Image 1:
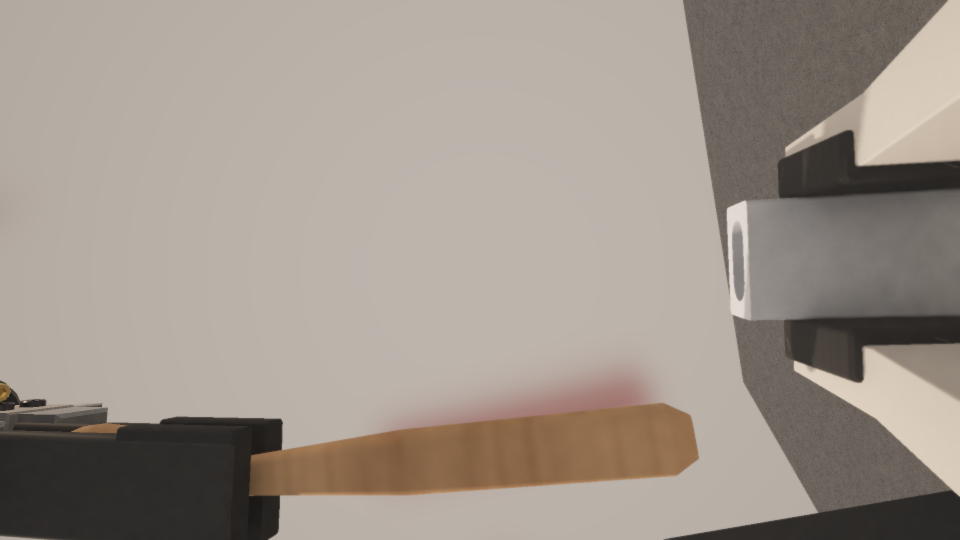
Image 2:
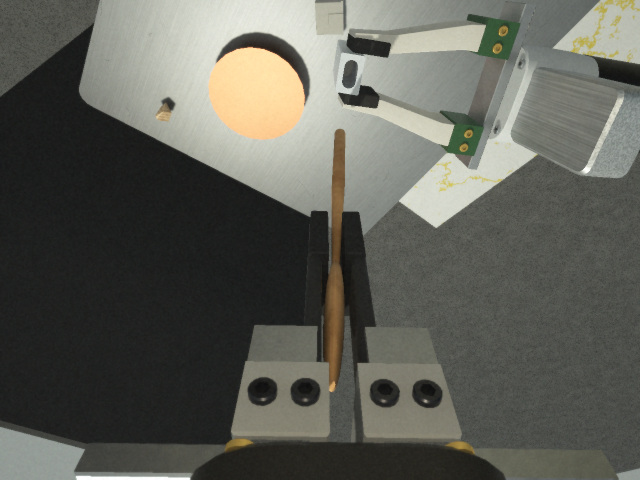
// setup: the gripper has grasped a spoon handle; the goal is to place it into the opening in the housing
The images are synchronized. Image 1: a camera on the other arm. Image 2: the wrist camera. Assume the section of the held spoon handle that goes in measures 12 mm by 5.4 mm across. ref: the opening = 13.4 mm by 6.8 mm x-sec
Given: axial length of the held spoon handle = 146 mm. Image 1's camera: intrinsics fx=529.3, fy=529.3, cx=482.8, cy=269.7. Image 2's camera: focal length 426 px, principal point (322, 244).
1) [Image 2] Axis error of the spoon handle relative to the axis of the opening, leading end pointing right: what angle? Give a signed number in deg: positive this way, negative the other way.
2.4
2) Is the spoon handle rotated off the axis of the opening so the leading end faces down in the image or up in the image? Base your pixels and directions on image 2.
up
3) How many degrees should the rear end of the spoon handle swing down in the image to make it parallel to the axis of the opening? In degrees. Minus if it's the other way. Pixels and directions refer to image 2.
-6.8
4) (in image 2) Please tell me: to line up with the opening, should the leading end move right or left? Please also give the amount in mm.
right, 4.8 mm
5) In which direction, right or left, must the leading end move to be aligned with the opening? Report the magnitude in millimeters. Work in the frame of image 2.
right, 4.8 mm
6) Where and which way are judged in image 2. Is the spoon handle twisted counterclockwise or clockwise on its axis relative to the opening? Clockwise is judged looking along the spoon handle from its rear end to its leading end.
counterclockwise
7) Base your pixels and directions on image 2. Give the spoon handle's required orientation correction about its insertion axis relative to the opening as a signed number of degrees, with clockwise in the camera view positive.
7.8°
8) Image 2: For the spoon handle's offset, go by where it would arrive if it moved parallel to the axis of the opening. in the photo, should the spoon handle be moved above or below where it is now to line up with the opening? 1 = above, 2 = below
1
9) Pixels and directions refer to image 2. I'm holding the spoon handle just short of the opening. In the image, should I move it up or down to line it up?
up
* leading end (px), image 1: (694, 436)
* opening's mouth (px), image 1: (738, 260)
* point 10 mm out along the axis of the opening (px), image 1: (674, 263)
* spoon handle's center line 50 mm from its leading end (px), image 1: (416, 460)
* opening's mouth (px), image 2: (350, 74)
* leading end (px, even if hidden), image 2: (339, 136)
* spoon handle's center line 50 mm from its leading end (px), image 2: (338, 186)
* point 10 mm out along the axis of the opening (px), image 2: (351, 78)
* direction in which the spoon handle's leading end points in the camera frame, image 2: [0.04, -0.62, 0.79]
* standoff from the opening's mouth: 7.8 mm
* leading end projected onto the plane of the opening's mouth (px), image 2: (339, 132)
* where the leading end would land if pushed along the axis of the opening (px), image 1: (744, 437)
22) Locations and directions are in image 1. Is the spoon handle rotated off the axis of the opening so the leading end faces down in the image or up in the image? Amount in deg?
up, 6.8°
